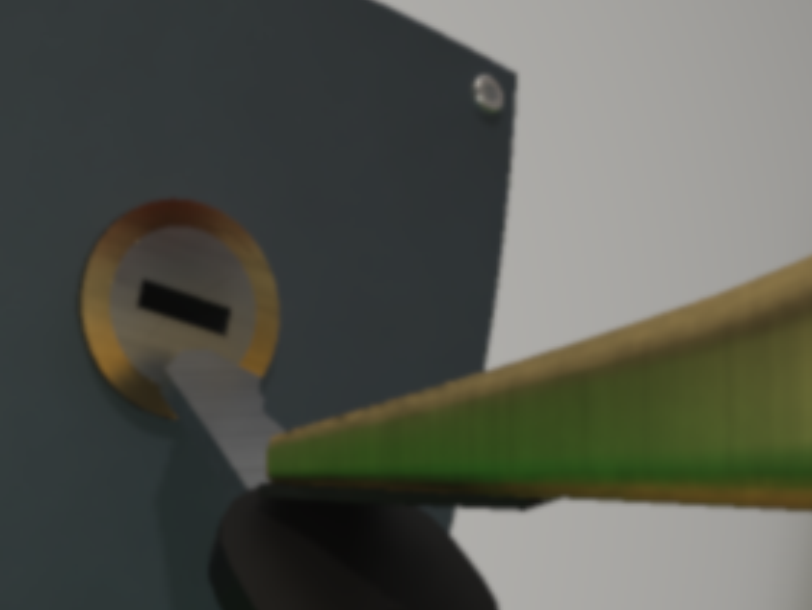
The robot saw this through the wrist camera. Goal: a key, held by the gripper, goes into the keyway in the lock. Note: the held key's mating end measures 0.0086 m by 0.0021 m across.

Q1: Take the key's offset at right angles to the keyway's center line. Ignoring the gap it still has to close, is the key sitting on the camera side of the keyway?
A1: Yes
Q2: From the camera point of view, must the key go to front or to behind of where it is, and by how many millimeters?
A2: To behind, 2 mm
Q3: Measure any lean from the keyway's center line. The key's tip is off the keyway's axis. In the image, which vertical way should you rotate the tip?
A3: Down
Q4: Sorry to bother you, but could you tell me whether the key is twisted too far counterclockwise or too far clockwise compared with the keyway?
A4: Counterclockwise
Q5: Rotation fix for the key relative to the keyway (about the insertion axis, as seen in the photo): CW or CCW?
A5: CW
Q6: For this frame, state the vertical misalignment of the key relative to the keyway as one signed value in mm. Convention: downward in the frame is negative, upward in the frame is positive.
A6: -5 mm
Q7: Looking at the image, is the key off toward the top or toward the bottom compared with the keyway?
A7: It's off toward the bottom of the image.
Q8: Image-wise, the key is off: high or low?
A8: Low
